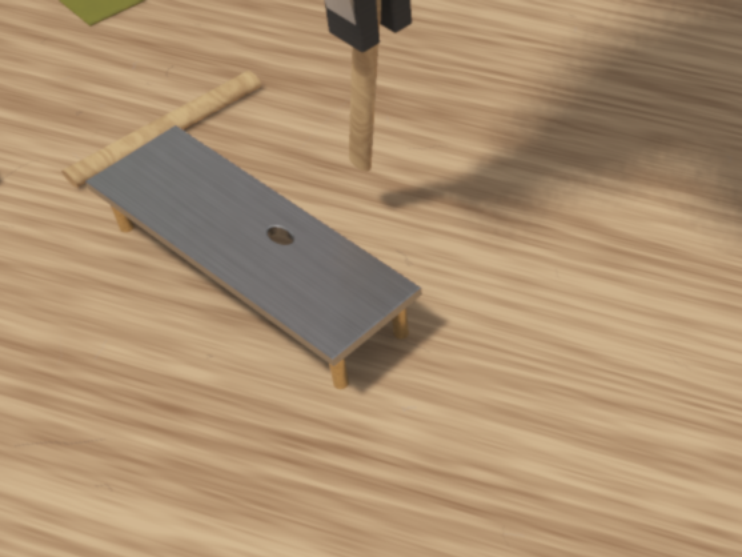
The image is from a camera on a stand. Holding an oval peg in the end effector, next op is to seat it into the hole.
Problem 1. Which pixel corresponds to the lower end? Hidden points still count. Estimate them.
[360, 161]
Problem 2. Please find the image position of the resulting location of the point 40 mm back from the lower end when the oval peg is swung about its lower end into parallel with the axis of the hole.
[346, 58]
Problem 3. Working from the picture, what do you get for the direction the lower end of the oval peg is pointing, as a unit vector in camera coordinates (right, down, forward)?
[-0.17, 0.45, 0.88]
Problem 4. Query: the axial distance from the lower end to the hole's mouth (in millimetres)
1.0 mm
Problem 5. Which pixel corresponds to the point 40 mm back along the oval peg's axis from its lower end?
[364, 69]
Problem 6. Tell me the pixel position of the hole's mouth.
[280, 234]
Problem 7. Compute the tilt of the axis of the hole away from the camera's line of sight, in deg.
47.1 degrees
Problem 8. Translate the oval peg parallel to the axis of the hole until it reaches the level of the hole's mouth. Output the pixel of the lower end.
[360, 164]
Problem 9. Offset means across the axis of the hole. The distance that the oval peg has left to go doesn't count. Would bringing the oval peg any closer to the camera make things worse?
No
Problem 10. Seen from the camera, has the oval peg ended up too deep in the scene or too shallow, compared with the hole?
Too deep
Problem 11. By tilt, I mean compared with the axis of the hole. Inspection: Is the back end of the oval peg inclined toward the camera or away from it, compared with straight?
The back end is inclined 8.0° toward the camera.
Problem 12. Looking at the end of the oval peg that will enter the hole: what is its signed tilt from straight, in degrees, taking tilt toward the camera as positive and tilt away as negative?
-8.0°
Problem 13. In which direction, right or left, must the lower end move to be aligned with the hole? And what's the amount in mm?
Left, 29.7 mm
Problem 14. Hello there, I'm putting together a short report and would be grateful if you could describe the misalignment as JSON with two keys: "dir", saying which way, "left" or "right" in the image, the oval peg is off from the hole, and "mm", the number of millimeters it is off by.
{"dir": "right", "mm": 29.7}
